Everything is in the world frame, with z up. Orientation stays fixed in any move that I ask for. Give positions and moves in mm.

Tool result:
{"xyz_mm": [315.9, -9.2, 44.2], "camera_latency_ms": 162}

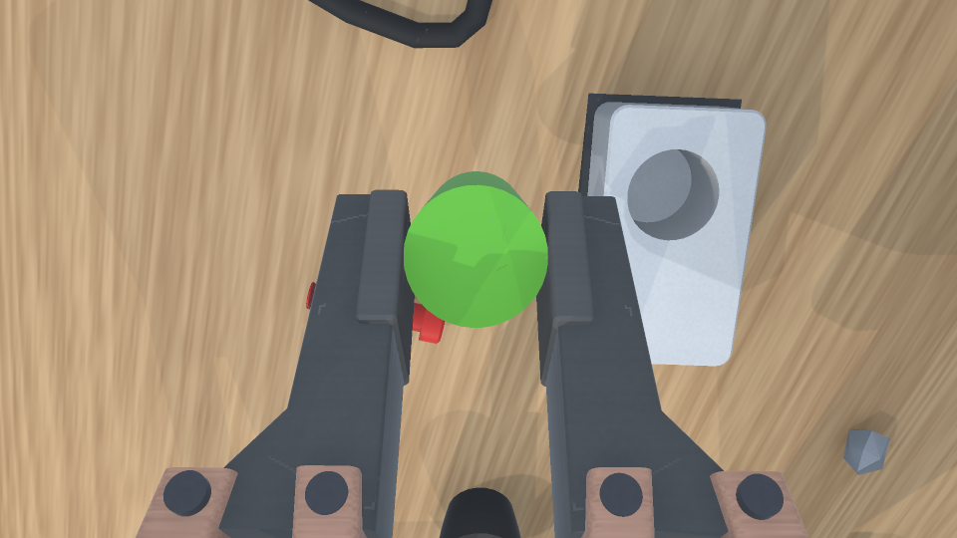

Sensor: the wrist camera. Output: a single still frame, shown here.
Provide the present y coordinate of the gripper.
-9.2
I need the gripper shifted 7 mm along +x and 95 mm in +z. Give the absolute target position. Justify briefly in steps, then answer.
Now at [315.9, -9.2, 44.2]
Move by [7.0, 0.0, 95.0]
x: 315.9 + 7.0 = 322.9
y: -9.2 + 0.0 = -9.2
z: 44.2 + 95.0 = 139.2
So: [322.9, -9.2, 139.2]
